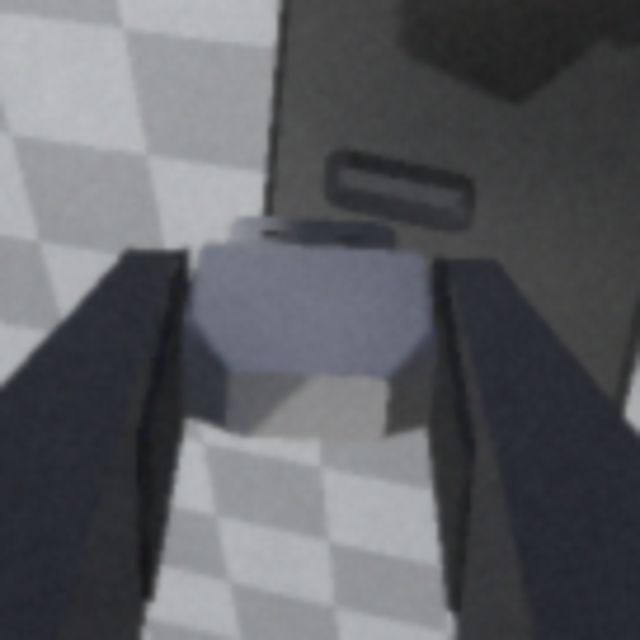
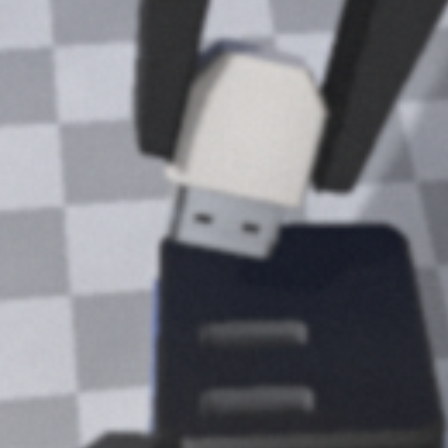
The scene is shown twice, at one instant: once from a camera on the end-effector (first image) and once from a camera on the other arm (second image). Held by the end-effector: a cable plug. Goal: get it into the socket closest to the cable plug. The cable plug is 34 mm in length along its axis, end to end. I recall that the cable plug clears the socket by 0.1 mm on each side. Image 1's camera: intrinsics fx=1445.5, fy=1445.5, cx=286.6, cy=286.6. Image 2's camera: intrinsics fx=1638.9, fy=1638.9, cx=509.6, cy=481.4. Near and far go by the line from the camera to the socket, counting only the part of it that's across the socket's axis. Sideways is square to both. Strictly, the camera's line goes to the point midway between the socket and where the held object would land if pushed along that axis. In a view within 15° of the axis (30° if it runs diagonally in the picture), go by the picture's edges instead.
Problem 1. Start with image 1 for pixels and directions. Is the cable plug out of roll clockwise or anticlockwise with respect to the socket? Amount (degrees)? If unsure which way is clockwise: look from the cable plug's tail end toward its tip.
3° anticlockwise
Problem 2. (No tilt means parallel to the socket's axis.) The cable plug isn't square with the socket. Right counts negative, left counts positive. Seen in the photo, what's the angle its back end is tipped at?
-12°
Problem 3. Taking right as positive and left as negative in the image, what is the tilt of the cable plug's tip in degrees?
-12°
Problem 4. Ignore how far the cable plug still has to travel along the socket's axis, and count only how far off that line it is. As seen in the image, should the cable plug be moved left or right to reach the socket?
Right
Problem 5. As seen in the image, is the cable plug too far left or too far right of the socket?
Too far left
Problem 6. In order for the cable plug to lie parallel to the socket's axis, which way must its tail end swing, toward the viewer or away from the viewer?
Away
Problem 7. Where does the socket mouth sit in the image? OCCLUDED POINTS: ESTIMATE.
[398, 191]
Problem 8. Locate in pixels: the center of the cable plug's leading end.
[311, 251]
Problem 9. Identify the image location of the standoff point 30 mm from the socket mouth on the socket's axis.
[329, 310]
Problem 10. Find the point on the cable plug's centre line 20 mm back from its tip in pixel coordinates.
[308, 335]
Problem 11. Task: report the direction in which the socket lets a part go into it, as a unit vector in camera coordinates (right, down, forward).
[0.30, -0.46, 0.83]
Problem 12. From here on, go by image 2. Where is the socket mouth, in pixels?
[253, 334]
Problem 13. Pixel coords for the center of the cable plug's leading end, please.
[218, 240]
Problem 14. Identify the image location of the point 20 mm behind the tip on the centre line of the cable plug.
[245, 133]
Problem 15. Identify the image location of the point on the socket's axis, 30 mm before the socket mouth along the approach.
[247, 185]
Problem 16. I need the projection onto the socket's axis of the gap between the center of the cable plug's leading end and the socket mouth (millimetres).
19
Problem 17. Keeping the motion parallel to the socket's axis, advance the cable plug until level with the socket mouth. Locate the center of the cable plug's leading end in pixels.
[223, 334]
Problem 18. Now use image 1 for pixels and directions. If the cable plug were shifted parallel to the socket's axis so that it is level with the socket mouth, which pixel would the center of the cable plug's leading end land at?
[357, 180]
